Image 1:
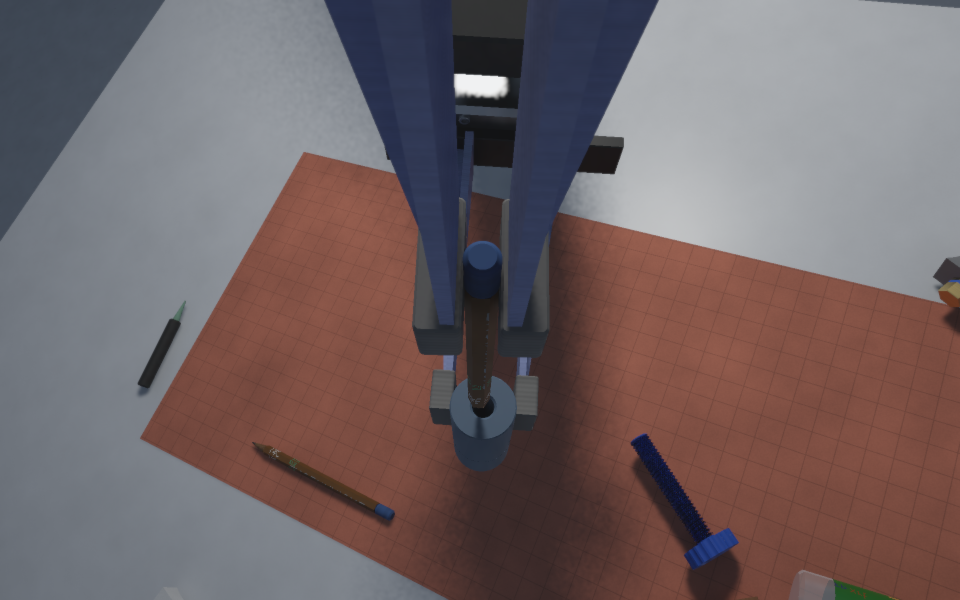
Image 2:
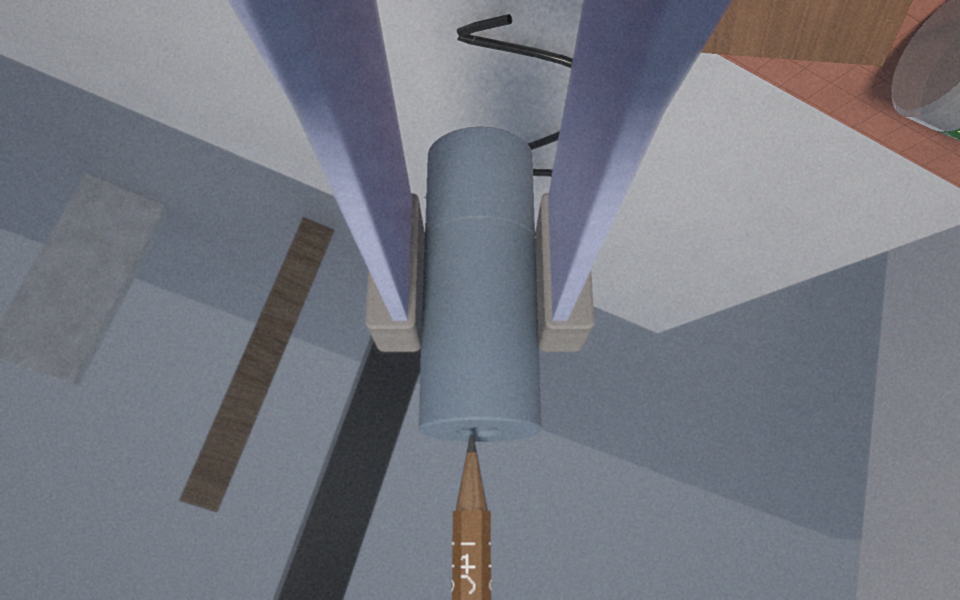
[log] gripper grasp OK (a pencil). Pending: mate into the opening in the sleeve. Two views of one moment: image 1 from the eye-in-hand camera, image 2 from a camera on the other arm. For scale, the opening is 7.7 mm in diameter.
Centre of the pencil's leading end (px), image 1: (478, 407)
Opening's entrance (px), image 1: (483, 406)
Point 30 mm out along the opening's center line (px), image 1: (484, 380)
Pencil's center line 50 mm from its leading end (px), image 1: (479, 369)
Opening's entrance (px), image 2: (479, 431)
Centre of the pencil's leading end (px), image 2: (471, 434)
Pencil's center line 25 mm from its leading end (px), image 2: (471, 576)
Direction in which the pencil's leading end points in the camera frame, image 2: [0.00, -0.95, 0.32]
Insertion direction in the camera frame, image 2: [0.00, -0.93, 0.37]
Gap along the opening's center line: 0.4 mm
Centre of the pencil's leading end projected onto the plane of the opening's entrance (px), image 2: (471, 432)
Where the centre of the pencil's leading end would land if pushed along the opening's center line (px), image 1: (478, 407)
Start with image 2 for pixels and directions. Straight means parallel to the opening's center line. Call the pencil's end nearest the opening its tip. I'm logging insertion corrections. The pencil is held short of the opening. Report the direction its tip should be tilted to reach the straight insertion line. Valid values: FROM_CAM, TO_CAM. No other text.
FROM_CAM
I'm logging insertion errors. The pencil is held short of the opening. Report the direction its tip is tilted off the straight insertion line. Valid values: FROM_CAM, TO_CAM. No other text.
TO_CAM
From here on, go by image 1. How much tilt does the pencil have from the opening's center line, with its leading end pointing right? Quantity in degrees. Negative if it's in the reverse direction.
0
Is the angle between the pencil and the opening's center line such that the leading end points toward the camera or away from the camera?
Away
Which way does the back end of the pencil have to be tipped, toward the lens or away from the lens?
Away from the lens
